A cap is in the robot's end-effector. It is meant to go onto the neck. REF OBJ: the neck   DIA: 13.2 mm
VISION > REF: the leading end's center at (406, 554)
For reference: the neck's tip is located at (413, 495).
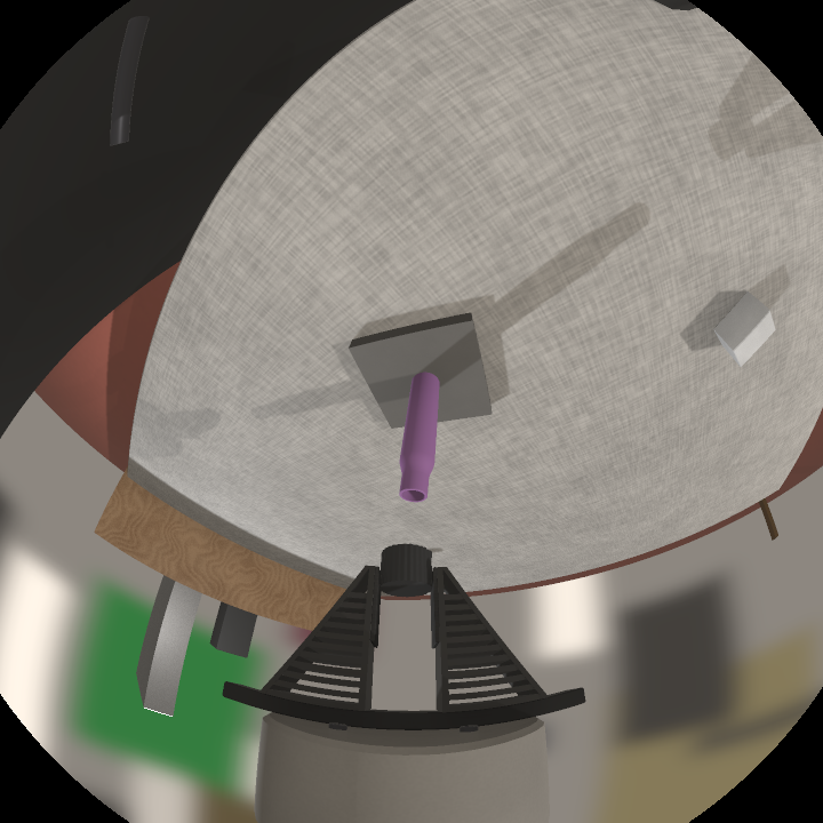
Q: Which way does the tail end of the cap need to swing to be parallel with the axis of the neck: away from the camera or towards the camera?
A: away

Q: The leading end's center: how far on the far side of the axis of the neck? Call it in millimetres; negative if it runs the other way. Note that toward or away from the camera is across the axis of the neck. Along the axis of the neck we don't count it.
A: -11.2

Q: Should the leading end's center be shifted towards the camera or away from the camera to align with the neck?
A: away

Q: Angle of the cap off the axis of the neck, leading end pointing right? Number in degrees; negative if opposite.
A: -5

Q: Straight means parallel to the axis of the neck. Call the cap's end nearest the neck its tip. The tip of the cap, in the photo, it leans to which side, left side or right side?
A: left

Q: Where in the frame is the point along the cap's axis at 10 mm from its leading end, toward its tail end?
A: (406, 578)

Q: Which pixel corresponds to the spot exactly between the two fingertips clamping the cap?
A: (406, 574)

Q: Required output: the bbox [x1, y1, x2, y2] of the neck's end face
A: [399, 488, 427, 502]

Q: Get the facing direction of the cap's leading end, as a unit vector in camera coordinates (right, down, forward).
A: [0.01, -0.61, 0.79]

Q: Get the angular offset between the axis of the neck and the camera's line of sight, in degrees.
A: 62°

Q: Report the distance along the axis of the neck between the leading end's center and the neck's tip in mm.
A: 32.2 mm

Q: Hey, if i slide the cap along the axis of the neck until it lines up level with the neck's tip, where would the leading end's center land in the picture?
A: (414, 483)
